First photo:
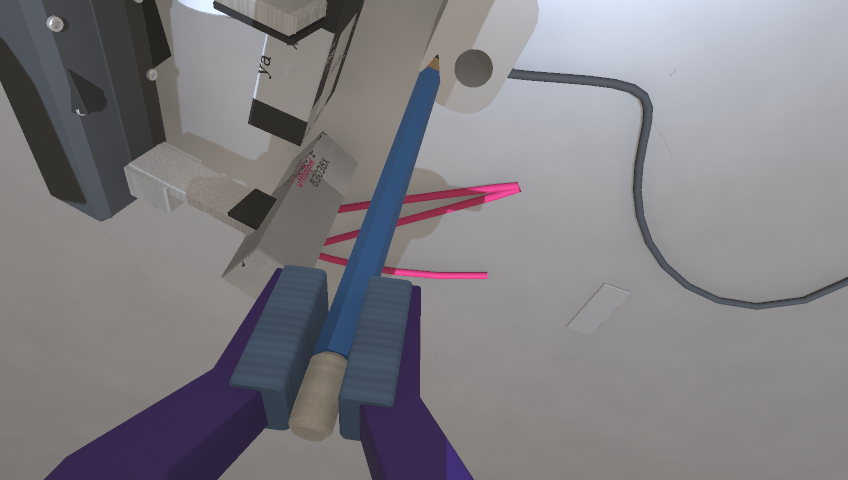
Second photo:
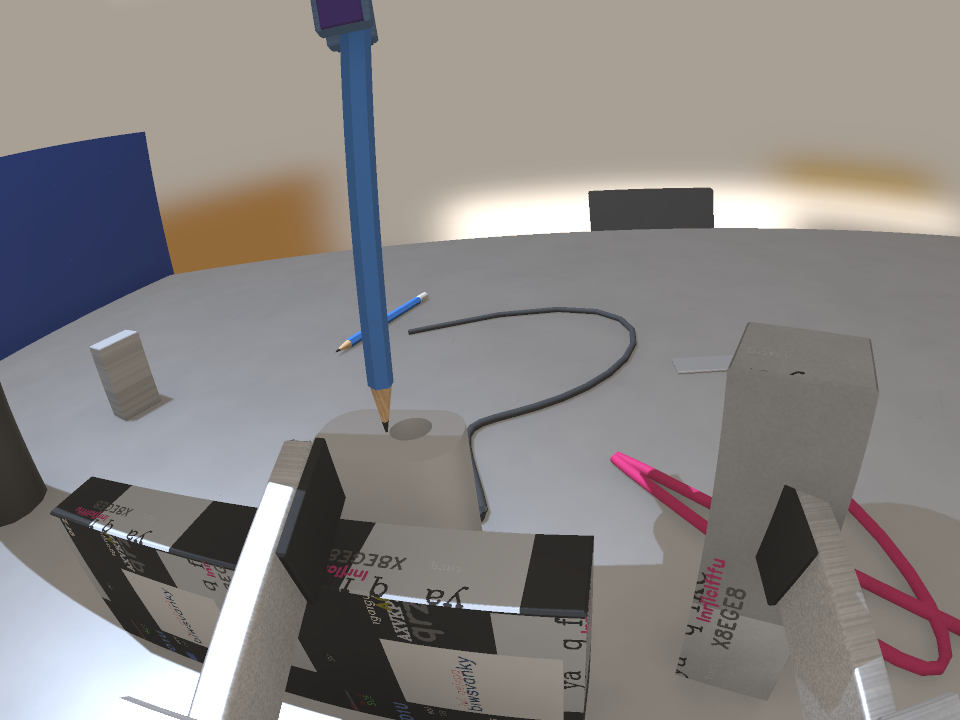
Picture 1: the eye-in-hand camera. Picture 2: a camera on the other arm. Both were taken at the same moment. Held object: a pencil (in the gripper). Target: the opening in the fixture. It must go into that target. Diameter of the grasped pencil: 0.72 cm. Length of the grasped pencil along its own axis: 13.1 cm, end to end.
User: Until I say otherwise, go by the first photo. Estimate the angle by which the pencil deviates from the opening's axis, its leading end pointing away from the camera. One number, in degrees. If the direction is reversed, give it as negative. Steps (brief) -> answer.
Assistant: If it were straight, the pencil would be seen about 20° from end-on
It's seen about 26° from end-on
Its back end leans 26 - 20 = 6° away from the camera, so its leading end points towards the camera
So: -6
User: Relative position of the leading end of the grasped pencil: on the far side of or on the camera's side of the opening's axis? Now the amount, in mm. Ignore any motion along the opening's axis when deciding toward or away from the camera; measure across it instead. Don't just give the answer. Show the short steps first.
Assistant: The first photo: leading end at (437, 55), opening at (473, 68)
The second photo: leading end at (386, 431), opening at (410, 428)
Let g be the gap along the axis, d the offset away from the first photo's camera, and s the offset to the right in the first photo
s ≈ -13.0 mm
In the first photo it looks -3.3 mm out along the axis: 0.35 g + 0.93 d + 0.09 s = -3.3
In the second photo it looks 0.5 mm out along the axis: 0.87 g - 0.07 d + 0.48 s = 0.5
Solving: g = 7.3 mm, d = -5.1 mm
So: 5.1 mm to the camera's side
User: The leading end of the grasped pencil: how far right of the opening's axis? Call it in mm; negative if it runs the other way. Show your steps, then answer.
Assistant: Leading end at (437, 55), opening at (473, 68)
Gap along the axis ≈ 7.4 mm
Pushed straight in, it lands at (439, 48)
Its miss has a component of 37.1 px left
Scale that way ≈ 2.85 px/mm
Offset = 37.1 / 2.85 = 13.0 mm
So: -13.0
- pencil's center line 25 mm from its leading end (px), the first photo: (424, 92)
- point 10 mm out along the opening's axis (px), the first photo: (472, 80)
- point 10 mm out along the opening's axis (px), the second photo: (404, 400)
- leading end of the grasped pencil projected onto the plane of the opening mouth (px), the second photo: (391, 453)
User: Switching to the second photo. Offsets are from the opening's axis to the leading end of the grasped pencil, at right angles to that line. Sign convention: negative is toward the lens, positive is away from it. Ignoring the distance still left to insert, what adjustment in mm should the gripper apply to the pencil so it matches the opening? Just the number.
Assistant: 12.0
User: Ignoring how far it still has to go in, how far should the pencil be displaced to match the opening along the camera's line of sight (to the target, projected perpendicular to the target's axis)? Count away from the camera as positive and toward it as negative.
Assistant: +12.0 mm
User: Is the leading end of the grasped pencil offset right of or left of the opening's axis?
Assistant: left
